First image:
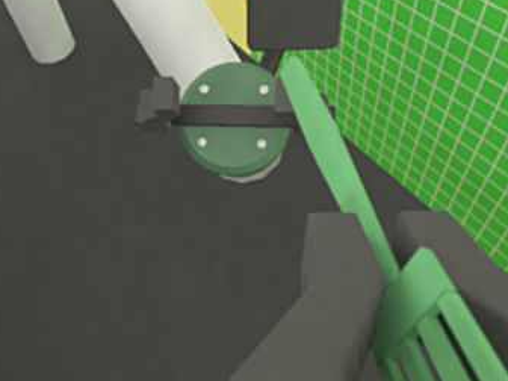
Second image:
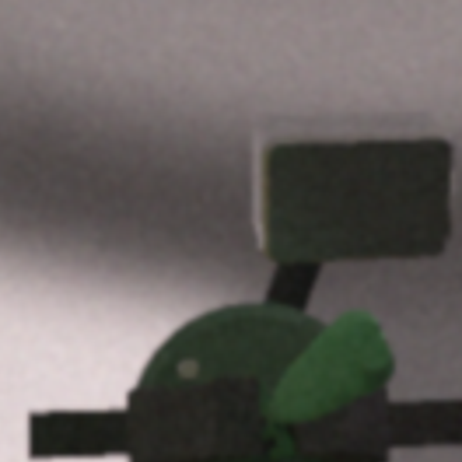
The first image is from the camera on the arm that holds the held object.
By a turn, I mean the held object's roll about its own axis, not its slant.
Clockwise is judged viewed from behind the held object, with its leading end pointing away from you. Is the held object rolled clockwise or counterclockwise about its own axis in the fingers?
Clockwise
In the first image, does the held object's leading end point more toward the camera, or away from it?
Away
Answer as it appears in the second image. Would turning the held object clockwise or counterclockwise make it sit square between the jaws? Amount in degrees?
23 deg clockwise
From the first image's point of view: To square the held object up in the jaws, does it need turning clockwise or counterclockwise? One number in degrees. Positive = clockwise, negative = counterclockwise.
-23
